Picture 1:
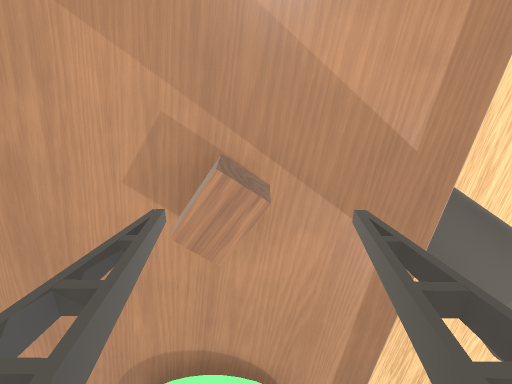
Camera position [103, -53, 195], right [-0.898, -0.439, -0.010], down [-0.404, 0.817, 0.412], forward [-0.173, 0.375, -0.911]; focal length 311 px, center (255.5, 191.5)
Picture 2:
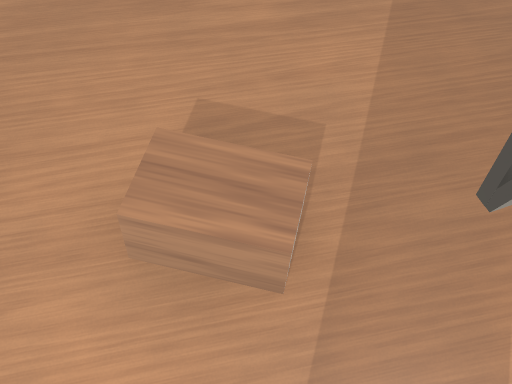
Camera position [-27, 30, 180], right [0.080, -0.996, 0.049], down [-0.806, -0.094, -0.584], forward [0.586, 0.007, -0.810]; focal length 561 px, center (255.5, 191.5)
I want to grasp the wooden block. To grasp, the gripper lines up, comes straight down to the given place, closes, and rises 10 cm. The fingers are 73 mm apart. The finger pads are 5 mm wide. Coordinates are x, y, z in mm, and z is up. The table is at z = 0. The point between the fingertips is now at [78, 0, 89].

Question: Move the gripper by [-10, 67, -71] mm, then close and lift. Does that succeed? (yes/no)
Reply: no

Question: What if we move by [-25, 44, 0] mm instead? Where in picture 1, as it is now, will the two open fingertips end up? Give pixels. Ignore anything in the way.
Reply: [186, 312] and [346, 313]

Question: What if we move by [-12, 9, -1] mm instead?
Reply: [186, 244] and [365, 245]

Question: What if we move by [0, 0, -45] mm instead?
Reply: [189, 173] and [329, 173]

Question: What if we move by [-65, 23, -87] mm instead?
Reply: [274, 217] and [377, 218]
